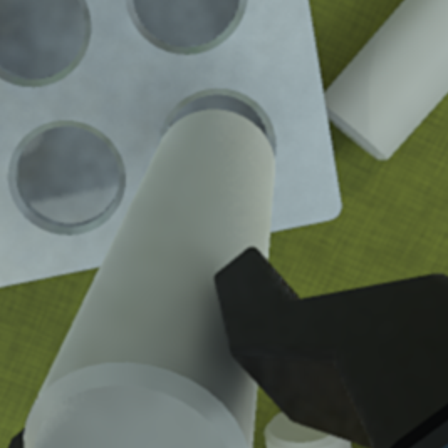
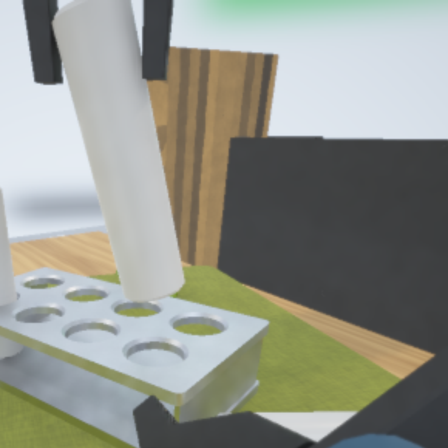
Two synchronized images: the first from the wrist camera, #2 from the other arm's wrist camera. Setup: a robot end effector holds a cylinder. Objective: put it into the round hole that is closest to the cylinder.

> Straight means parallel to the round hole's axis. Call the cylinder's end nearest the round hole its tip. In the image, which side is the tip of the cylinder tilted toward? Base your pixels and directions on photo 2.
Right
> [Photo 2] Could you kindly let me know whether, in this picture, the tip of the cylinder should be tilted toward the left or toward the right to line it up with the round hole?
The tip should be tilted toward the left.
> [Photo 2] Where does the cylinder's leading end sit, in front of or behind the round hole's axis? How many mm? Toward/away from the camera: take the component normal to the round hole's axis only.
Behind, 2.5 mm
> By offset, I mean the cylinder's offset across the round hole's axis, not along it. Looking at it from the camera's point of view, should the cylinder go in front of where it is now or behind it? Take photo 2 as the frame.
front
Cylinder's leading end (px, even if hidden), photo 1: (215, 164)
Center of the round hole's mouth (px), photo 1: (217, 147)
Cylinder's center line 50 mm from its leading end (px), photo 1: (191, 252)
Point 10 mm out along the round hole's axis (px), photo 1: (219, 153)
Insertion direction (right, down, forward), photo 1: [-0.02, -0.24, 0.97]
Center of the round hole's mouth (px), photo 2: (155, 350)
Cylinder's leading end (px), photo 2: (154, 291)
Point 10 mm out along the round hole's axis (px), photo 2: (155, 333)
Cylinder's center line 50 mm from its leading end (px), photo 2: (130, 183)
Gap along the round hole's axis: 31.3 mm
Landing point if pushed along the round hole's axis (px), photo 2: (153, 348)
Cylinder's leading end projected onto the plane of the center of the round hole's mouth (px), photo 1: (208, 144)
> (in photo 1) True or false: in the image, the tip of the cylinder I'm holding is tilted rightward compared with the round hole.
True
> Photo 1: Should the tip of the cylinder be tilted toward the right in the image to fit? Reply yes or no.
no
